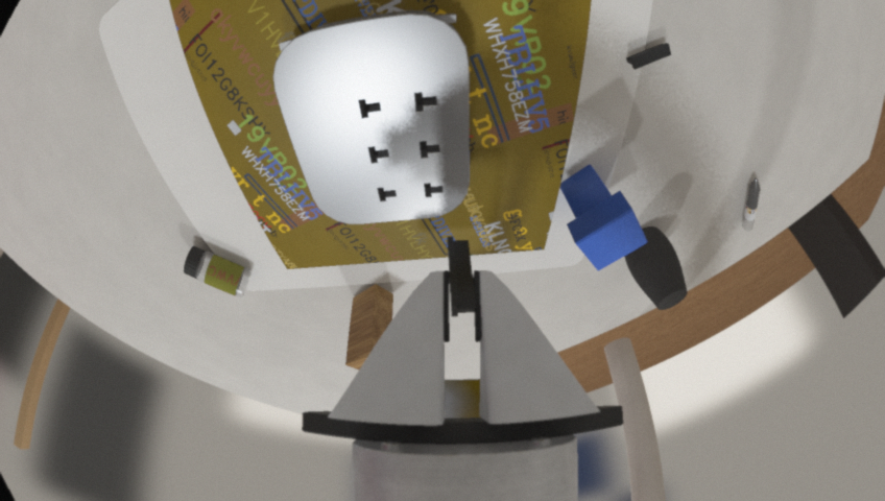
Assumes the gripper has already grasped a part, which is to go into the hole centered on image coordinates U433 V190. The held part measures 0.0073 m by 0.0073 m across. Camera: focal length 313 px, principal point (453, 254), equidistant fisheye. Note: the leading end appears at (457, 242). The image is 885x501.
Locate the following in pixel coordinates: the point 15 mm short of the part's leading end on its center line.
(460, 276)

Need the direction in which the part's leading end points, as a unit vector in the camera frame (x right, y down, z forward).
[-0.05, -0.75, 0.65]

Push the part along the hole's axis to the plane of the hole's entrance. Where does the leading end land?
(450, 179)

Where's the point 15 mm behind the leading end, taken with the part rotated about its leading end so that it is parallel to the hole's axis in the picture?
(461, 276)

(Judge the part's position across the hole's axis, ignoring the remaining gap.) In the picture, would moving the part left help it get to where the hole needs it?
Yes

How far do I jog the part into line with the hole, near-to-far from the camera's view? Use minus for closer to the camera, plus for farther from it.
+5.0 mm

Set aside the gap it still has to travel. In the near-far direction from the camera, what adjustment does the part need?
Move it farther from the camera.

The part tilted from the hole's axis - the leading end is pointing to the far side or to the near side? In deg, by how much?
0°
